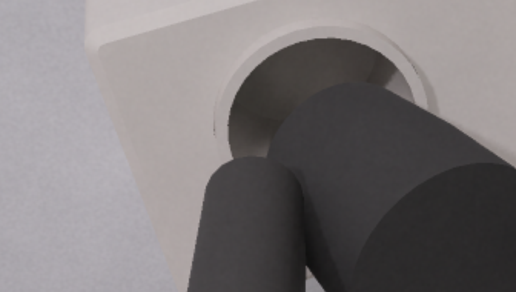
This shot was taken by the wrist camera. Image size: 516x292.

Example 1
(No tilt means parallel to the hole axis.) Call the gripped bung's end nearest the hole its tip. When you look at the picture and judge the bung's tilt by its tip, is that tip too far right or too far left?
The tip is too far left.

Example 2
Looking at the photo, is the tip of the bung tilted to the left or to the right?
To the left.

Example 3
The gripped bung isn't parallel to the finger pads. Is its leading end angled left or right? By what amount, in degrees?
Left, 26.6°

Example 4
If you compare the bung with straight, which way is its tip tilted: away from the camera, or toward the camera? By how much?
Toward the camera, 6.2 degrees

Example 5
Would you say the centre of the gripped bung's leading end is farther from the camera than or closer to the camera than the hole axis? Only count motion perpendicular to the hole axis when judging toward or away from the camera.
Farther

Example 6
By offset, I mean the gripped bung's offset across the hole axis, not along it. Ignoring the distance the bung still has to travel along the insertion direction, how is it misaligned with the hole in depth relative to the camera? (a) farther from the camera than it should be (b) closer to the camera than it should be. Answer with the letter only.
a
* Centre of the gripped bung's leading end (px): (340, 159)
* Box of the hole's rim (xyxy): [228, 38, 416, 210]
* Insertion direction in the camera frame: [-0.18, -0.53, 0.82]
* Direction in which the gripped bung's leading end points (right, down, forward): [-0.47, -0.50, 0.73]
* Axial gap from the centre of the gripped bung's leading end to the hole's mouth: 7.0 mm
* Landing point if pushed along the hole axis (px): (332, 134)
